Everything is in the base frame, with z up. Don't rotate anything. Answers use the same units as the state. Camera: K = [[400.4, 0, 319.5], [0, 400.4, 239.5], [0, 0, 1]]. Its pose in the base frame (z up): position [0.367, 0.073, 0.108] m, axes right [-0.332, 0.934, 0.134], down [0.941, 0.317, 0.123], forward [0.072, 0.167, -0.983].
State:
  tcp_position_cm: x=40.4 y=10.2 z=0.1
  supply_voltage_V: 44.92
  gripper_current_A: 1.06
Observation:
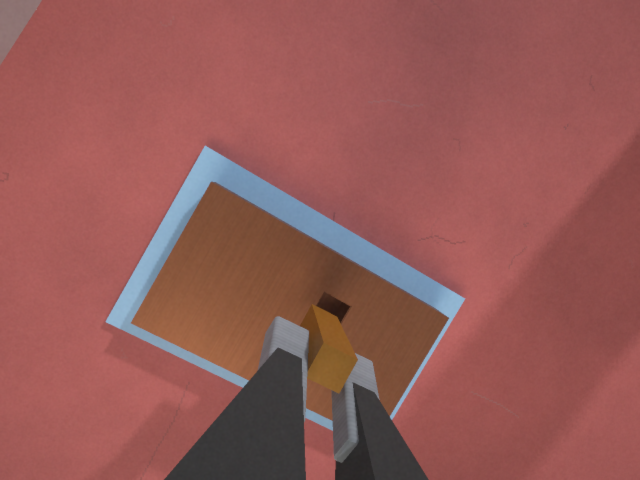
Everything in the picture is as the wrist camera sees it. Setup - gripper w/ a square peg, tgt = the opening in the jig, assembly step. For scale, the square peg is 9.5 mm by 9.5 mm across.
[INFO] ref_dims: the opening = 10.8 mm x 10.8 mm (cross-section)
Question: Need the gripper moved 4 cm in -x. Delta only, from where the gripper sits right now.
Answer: x=-4.0 y=0.0 z=0.0
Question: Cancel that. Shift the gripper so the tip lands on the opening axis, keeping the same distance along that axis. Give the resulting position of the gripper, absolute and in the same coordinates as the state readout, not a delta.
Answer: x=40.2 y=10.7 z=0.1
